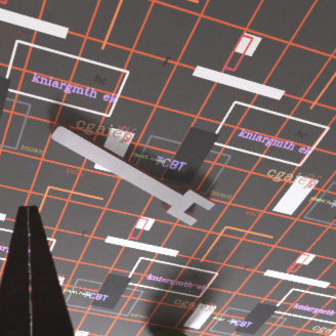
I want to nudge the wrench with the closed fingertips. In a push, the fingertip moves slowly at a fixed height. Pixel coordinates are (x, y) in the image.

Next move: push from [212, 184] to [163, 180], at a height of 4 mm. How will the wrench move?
It slides along with almost no turn.
